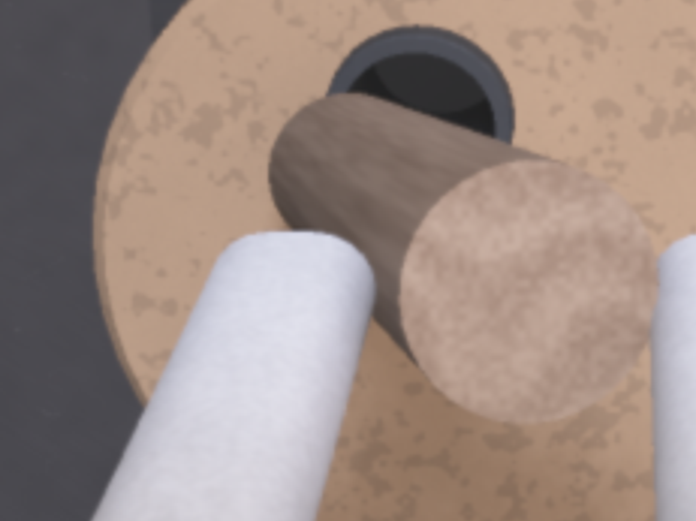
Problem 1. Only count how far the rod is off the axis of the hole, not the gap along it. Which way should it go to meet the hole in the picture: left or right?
Right
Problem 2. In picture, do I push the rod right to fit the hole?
Yes
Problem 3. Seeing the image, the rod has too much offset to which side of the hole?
The left
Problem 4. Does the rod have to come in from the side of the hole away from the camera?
Yes
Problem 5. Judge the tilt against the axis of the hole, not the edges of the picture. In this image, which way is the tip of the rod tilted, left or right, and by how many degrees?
Left, 10 degrees
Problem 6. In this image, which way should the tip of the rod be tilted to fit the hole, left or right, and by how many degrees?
Right, 10 degrees
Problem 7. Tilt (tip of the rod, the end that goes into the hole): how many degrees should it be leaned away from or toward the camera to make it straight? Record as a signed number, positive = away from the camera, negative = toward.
-20°
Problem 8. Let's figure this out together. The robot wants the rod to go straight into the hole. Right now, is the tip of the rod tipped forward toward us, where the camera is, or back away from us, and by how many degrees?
Back away from us, 20 degrees.
